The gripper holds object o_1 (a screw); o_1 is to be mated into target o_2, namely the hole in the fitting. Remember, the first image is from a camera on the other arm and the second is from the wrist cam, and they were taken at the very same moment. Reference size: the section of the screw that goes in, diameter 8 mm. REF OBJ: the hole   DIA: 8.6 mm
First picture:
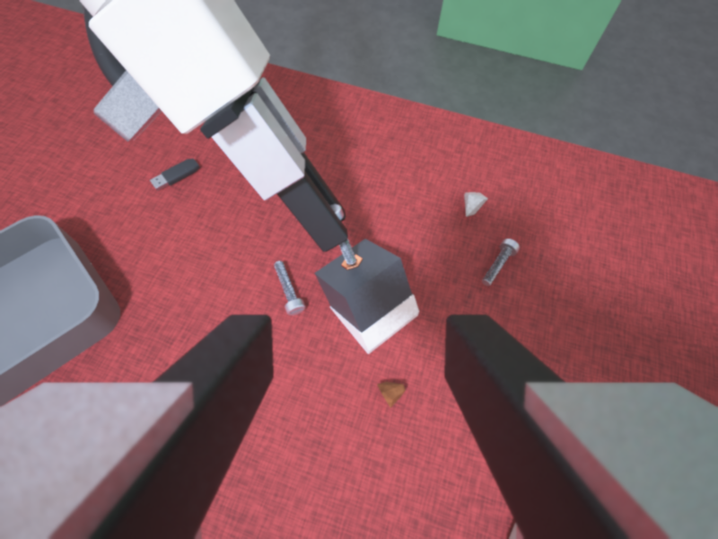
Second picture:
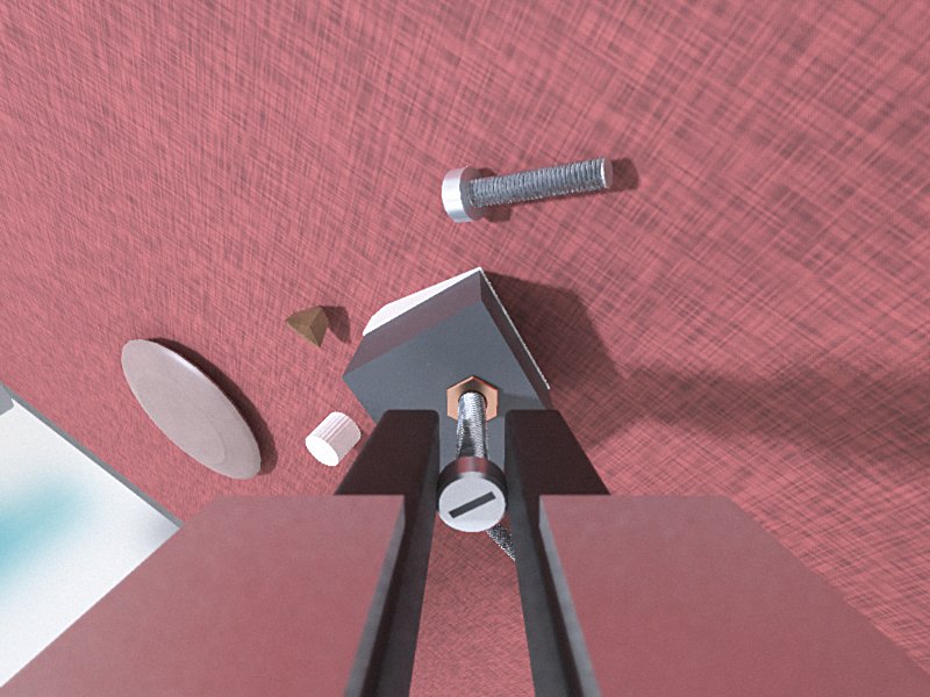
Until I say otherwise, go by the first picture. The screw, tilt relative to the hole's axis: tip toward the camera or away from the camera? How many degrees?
0°
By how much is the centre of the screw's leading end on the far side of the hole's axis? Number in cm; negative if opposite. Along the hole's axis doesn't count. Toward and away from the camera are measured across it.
0.0
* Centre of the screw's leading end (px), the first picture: (351, 261)
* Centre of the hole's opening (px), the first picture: (351, 261)
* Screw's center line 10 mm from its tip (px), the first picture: (347, 250)
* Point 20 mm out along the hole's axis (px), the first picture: (342, 240)
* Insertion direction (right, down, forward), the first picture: [0.31, 0.76, 0.58]
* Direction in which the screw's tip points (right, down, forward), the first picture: [0.31, 0.76, 0.58]
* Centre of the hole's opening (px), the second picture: (472, 403)
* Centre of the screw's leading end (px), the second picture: (472, 403)
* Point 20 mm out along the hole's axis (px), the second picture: (472, 439)
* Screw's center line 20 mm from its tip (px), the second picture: (472, 440)
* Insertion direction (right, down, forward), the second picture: [0.00, -0.37, 0.93]
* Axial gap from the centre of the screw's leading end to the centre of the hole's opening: 0.0 cm
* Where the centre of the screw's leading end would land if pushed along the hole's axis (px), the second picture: (472, 403)
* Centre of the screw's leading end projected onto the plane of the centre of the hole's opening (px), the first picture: (351, 261)
